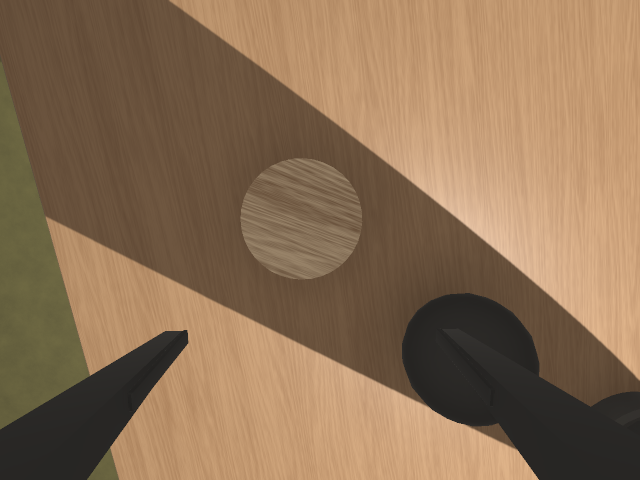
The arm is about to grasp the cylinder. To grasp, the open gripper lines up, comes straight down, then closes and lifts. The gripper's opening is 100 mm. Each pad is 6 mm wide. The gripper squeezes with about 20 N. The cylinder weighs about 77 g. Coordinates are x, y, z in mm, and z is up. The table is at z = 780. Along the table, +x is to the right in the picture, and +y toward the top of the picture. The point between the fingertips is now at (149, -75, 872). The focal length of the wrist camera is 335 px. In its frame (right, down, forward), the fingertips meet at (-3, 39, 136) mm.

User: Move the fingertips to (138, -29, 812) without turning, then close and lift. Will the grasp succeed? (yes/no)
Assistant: yes

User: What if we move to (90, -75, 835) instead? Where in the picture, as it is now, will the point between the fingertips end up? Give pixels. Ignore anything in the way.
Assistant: (196, 304)

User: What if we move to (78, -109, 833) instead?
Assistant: (178, 365)

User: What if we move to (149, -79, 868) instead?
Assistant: (313, 338)

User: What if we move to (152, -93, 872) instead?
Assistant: (320, 375)

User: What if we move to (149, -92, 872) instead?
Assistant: (313, 373)

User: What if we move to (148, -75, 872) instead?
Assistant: (310, 335)

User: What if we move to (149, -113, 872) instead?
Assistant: (313, 420)

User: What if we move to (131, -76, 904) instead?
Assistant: (254, 384)
